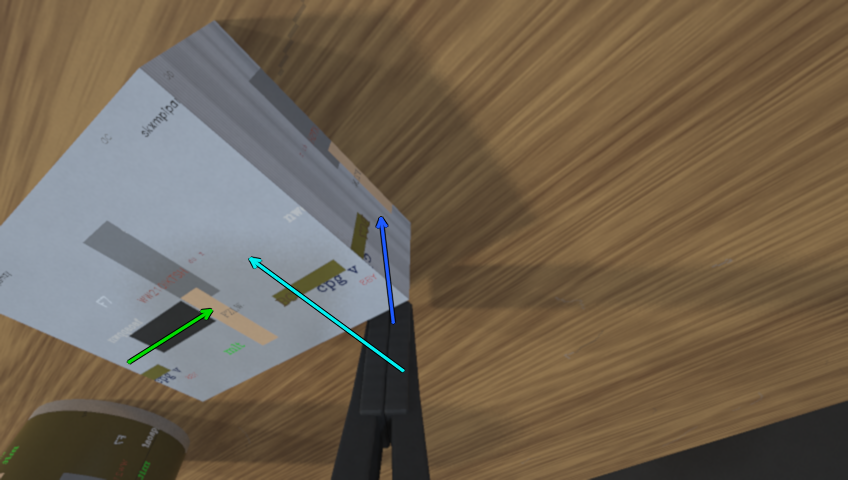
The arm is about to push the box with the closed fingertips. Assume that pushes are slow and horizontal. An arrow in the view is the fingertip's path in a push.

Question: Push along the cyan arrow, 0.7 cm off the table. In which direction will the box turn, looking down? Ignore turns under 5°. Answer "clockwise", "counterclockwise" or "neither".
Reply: neither
